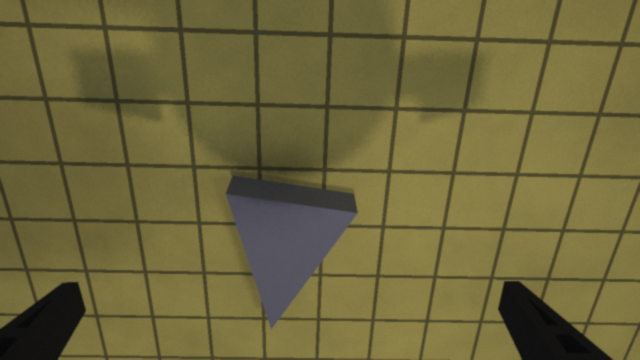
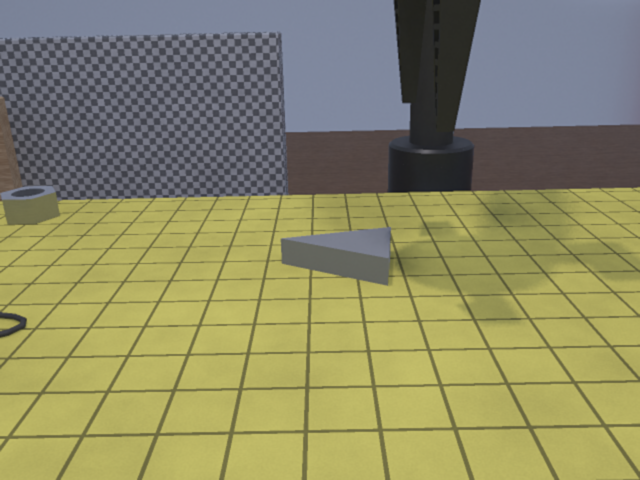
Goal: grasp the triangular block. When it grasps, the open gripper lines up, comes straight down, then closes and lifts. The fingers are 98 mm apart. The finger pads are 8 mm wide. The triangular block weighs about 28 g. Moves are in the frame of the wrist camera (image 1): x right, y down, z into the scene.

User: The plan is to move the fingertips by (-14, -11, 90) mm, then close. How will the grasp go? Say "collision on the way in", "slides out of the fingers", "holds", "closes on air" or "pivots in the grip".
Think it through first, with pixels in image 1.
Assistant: Open fingertips: (159, 216) and (385, 216)
Their height above the table: 7 mm
Way in: clear.
The fingers overlap it by 10 mm from their tips.
Width at the pads: 47 mm
Once gripped, the pads press on it about 20° from head-on.
Weight: about 28 g
Center of mass: (285, 238), 11 mm horizontally from the middle of where it's gripped
The pads can hold that.
Answer: holds
